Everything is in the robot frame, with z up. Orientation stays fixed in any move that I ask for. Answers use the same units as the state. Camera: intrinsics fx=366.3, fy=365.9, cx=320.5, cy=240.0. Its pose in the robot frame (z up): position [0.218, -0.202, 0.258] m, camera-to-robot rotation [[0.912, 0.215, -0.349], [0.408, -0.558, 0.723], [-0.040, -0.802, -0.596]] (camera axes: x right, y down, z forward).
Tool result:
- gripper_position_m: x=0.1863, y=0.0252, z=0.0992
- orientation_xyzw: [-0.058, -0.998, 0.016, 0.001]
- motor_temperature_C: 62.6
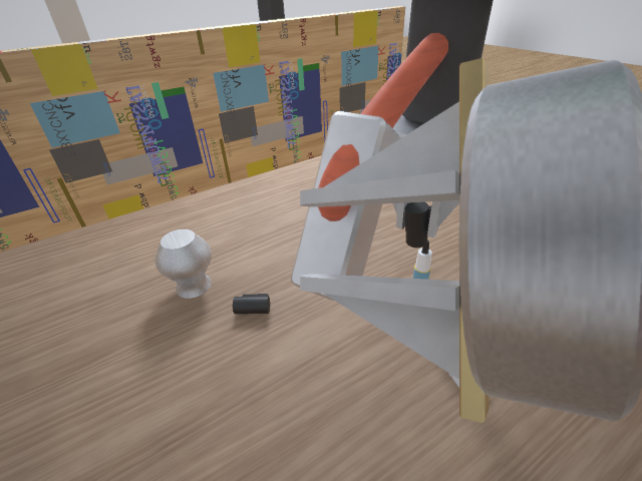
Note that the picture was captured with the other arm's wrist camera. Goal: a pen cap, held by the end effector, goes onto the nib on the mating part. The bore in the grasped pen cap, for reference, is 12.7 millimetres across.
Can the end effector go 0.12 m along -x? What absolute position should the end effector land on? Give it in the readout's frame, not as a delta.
x=0.0663, y=0.0252, z=0.0992
